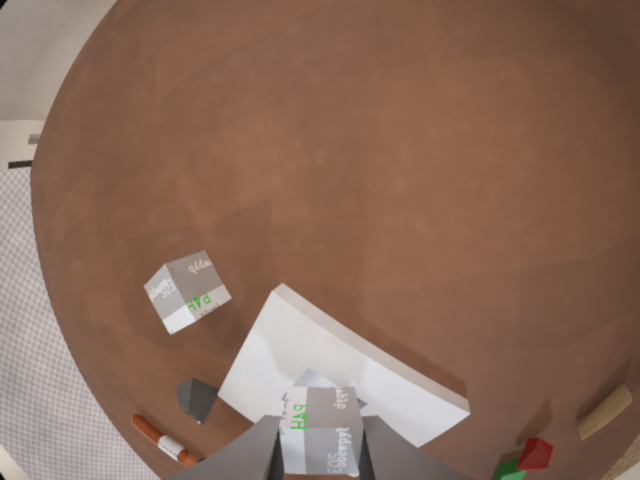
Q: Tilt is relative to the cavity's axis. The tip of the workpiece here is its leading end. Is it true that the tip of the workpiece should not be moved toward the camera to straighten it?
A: No

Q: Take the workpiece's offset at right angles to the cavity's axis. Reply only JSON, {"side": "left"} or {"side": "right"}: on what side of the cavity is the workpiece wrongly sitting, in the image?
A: {"side": "right"}

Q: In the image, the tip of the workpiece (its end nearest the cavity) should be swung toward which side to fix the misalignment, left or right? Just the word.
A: right

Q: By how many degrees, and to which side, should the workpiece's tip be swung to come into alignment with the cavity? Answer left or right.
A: 14 degrees, right

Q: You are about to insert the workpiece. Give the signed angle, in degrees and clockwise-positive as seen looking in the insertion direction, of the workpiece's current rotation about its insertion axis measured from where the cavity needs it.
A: -32°

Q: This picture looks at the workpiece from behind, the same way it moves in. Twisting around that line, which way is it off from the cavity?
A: Counterclockwise.

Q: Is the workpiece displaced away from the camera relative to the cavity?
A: No
